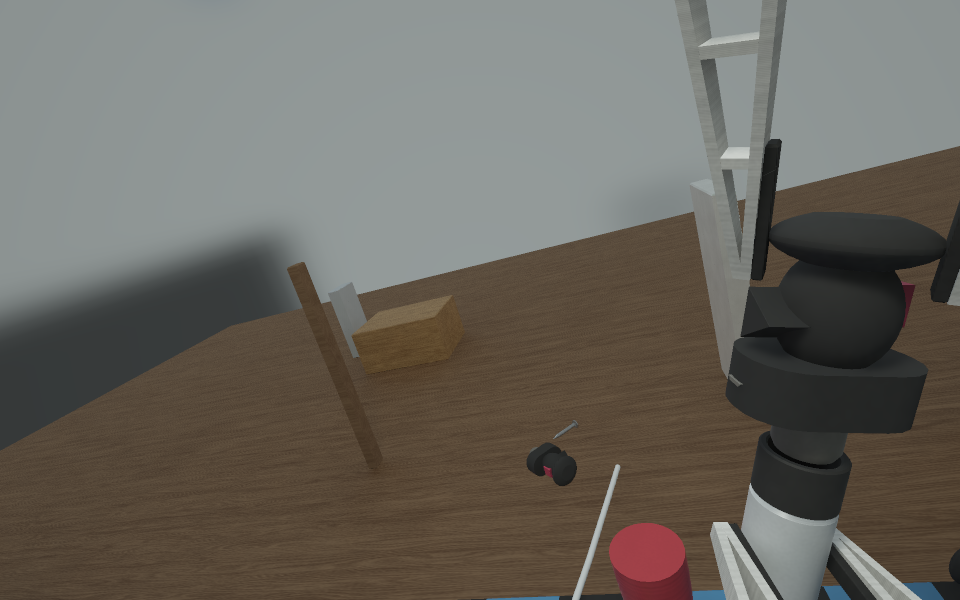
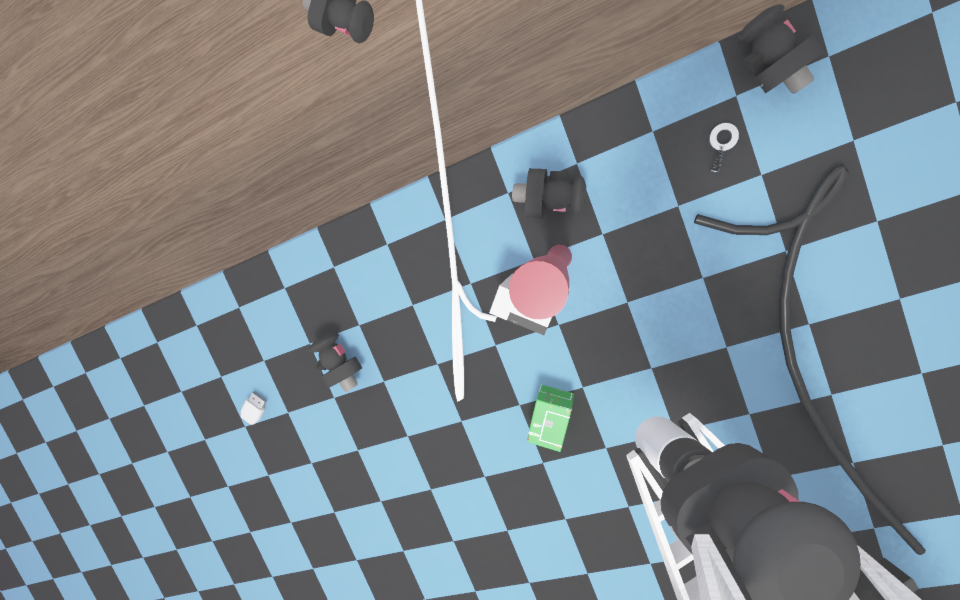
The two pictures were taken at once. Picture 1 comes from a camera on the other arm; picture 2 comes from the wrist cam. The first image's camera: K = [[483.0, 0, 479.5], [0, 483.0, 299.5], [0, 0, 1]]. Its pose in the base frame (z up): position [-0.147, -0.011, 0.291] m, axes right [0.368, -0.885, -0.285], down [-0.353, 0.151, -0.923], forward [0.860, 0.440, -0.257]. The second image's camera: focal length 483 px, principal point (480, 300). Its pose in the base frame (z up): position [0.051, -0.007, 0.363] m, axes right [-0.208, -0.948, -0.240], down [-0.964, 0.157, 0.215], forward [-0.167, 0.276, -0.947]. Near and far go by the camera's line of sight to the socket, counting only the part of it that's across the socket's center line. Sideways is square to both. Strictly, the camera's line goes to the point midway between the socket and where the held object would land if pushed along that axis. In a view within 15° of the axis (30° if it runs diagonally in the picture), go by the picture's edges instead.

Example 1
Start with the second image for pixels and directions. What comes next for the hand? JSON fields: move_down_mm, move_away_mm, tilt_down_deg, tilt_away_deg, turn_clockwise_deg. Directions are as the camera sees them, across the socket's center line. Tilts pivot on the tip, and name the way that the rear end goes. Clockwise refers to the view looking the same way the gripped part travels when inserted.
{"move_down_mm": -0.1, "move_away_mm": -0.1, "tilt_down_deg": 0, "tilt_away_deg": 0, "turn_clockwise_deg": 0}
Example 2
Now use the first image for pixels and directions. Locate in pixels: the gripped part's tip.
(803, 448)
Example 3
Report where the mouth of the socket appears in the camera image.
(803, 449)
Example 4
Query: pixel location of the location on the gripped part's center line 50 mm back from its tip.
(855, 217)
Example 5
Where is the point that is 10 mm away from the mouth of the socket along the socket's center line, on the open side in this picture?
(812, 407)
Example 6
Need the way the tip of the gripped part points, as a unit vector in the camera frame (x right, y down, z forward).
[-0.01, 0.96, 0.27]
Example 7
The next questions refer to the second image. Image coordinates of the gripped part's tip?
(699, 476)
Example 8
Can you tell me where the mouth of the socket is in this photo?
(699, 476)
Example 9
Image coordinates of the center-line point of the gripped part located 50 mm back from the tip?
(809, 575)
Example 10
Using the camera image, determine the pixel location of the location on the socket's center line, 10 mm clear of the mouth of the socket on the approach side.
(715, 490)
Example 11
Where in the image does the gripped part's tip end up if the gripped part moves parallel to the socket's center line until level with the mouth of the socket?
(699, 476)
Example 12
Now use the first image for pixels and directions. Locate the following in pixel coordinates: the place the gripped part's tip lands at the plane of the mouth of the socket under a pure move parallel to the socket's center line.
(803, 449)
